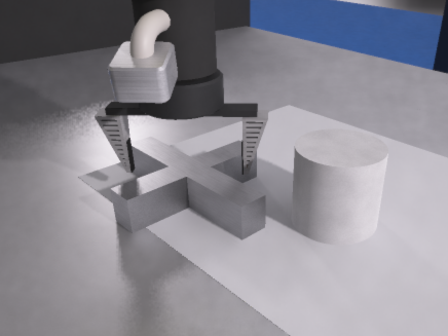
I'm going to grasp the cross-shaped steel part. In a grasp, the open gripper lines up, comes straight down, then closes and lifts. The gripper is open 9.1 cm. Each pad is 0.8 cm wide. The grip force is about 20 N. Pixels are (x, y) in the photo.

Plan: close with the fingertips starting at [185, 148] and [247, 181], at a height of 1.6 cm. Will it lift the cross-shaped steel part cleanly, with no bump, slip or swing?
No
